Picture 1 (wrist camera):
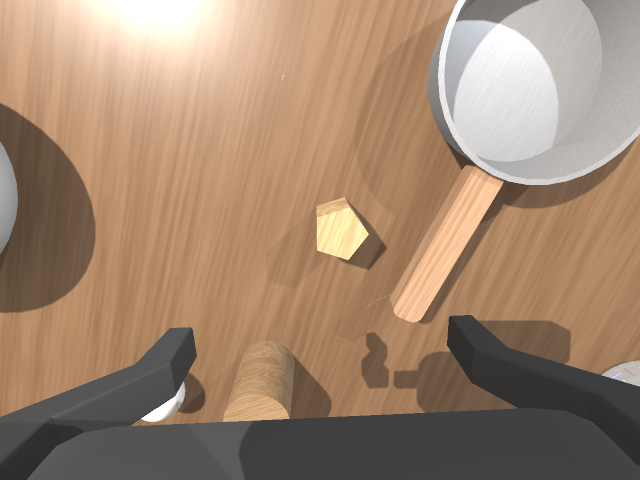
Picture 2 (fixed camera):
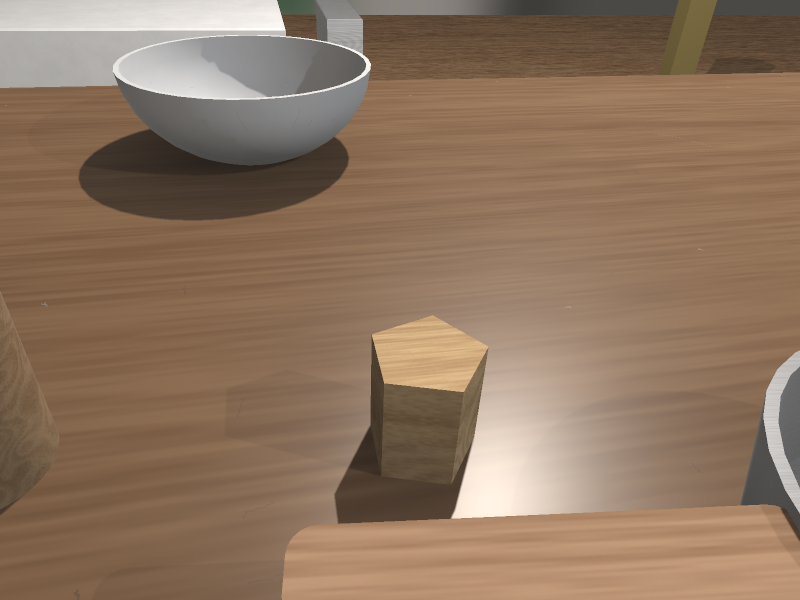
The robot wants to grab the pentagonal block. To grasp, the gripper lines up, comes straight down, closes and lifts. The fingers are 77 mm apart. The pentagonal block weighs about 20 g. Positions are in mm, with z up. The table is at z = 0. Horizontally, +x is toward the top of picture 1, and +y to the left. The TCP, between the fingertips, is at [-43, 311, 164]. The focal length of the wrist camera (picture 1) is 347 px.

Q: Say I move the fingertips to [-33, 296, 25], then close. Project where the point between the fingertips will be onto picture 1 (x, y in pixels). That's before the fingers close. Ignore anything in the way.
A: [339, 211]

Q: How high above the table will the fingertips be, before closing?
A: 25 mm

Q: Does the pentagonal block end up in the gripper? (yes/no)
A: yes
